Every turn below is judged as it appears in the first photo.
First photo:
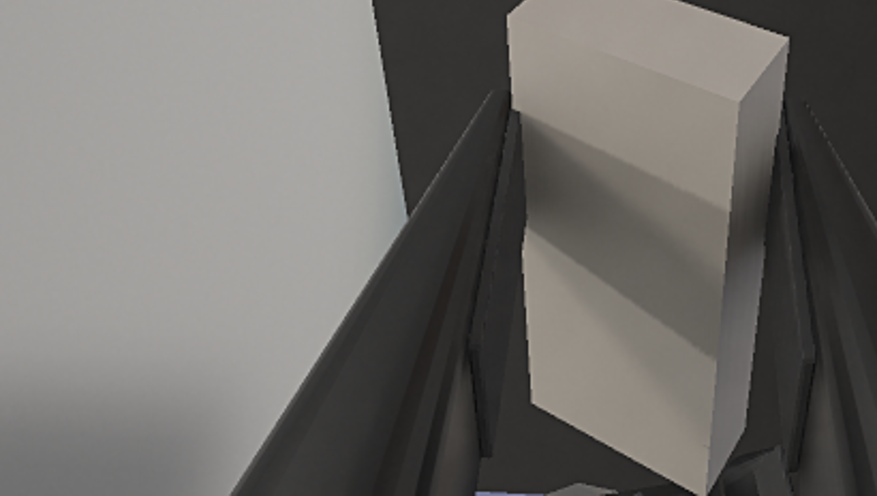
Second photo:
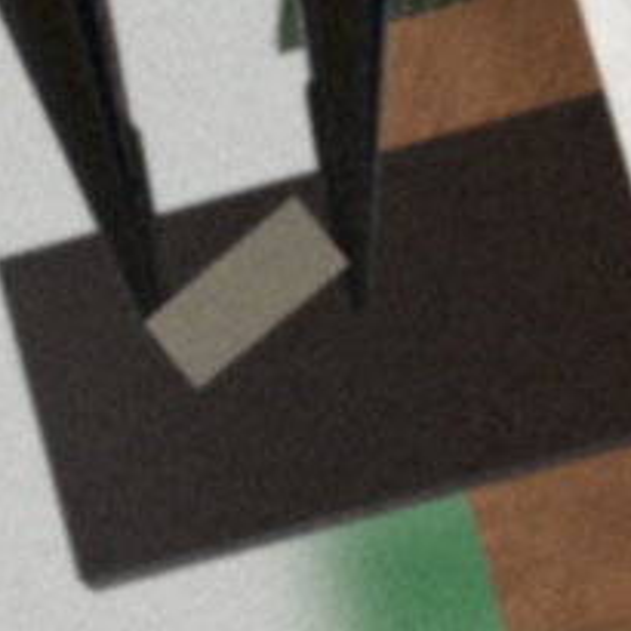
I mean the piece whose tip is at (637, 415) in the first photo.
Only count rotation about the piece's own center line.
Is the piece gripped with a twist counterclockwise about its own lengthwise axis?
No

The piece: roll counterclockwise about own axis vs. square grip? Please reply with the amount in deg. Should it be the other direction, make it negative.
-29
